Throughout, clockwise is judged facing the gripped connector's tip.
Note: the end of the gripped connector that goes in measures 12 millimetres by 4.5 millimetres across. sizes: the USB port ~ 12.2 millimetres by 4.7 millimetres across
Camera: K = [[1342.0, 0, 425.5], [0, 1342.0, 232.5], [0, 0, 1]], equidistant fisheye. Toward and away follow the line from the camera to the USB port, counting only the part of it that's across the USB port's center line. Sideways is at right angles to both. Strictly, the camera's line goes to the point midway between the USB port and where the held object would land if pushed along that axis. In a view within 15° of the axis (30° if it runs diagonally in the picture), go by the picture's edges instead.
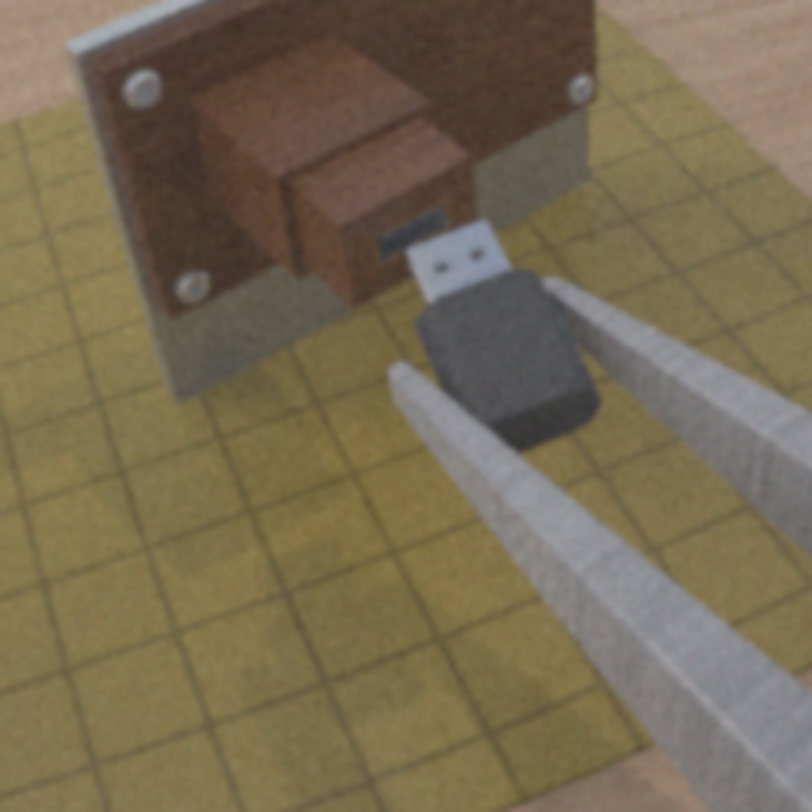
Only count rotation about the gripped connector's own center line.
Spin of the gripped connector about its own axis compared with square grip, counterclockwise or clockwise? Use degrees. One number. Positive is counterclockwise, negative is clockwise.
-10.2
